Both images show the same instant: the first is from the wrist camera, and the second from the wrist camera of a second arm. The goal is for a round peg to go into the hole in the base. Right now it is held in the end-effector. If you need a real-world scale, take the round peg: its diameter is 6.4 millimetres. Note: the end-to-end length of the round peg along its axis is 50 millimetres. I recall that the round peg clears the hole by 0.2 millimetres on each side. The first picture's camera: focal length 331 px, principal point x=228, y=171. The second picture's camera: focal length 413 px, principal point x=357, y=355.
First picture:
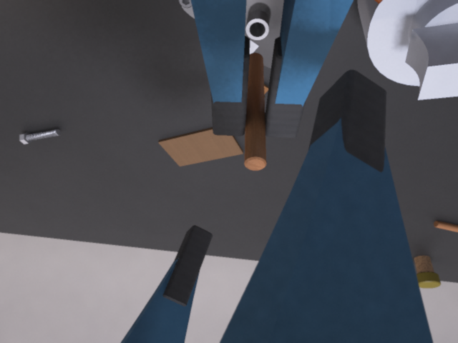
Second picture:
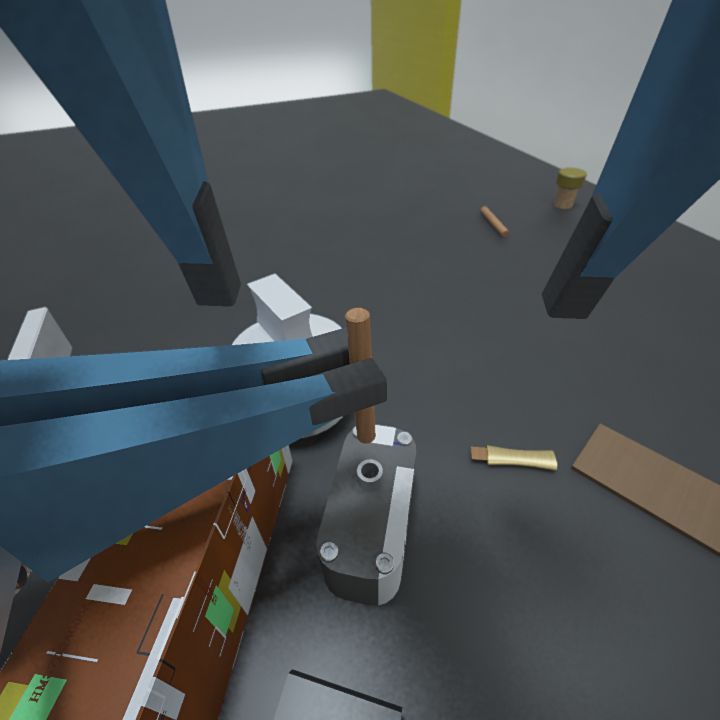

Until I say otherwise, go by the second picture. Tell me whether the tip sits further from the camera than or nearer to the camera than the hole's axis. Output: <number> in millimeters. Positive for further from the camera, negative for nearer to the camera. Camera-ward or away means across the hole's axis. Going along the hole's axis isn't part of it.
0
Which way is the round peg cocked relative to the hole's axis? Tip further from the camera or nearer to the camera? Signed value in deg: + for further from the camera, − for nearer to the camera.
-3
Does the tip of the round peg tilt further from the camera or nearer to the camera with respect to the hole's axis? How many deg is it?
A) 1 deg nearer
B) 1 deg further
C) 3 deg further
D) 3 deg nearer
D
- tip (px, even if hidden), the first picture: x=254, y=59
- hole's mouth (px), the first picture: x=257, y=29
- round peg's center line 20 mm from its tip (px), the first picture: x=255, y=95
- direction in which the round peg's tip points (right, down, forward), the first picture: [0.04, -0.81, 0.58]
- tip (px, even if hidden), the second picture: x=366, y=436
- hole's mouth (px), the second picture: x=369, y=470
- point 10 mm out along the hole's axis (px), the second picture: x=369, y=455
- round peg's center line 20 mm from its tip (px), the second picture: x=363, y=395
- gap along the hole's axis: 21 mm
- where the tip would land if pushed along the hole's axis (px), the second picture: x=367, y=471
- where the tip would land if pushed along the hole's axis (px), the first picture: x=257, y=27
